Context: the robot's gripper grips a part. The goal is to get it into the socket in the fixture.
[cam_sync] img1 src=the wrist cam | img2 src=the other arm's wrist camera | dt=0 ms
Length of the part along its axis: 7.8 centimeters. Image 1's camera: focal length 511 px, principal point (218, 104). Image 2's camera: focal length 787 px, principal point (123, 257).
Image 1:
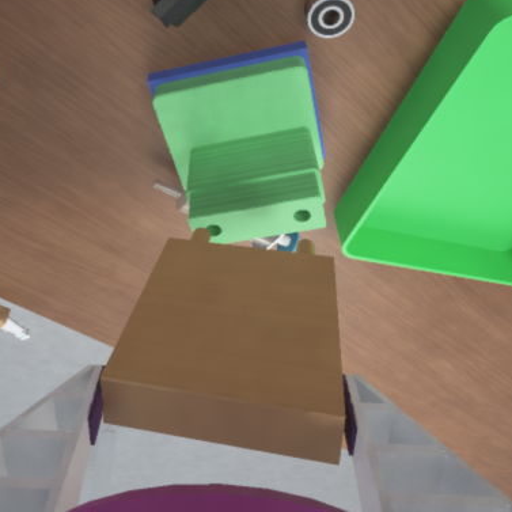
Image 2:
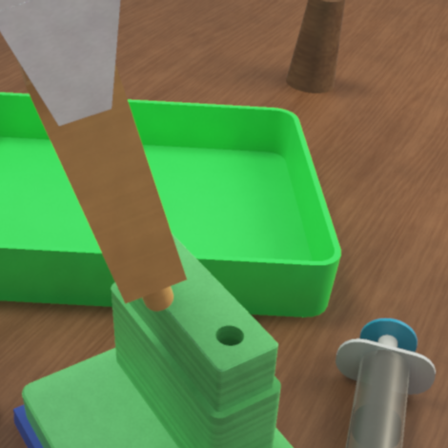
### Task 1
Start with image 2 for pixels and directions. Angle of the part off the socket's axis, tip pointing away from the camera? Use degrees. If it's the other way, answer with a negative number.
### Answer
13
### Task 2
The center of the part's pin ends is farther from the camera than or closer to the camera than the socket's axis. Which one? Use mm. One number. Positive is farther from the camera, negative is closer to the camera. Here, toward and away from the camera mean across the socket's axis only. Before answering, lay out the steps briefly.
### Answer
Image 2: tip at (136, 241), socket at (190, 292)
Image 1: tip at (253, 240), socket at (257, 223)
Let g be the gap along the axis, d the offset away from image 2's camera, and s the offset to the right in image 2
s ≈ -14.3 mm
In image 2 it looks 12.7 mm out along the axis: 0.74 g + 0.67 d + 0.03 s = 12.7
In image 1 it looks -2.0 mm across the axis (right is positive): 0.93 d - 0.36 s = -2.0
Solving: g = 24.7 mm, d = -7.7 mm
Final answer: -7.7
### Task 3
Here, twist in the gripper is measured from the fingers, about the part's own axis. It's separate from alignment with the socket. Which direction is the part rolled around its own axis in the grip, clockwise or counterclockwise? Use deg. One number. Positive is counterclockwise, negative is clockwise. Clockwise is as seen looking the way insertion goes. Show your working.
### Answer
Across its tip, its midline runs from (123, 246) to (148, 236)
Square in the fingers, that would run from (123, 246) to (148, 236)
So it's rolled about 0°
Final answer: 0
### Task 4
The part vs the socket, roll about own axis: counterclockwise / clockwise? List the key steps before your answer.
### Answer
Across its tip, its midline runs from (123, 246) to (148, 236)
Matched to the socket, that would run from (124, 248) to (147, 233)
So it's rolled about 14° clockwise
Final answer: clockwise
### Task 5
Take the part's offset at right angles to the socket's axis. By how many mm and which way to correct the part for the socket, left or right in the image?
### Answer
14.3 mm right
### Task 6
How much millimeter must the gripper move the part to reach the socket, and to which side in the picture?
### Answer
14.3 mm to the right
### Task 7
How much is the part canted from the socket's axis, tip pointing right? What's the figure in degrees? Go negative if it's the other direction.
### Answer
12
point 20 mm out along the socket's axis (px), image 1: (259, 259)
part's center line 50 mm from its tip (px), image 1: (234, 334)
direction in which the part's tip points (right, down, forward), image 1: [0.17, -0.29, 0.94]
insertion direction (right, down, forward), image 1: [0.01, -0.53, 0.85]
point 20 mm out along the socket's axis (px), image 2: (191, 236)
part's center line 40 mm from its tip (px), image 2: (92, 129)
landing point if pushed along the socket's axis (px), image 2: (139, 311)
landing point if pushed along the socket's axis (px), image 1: (250, 196)
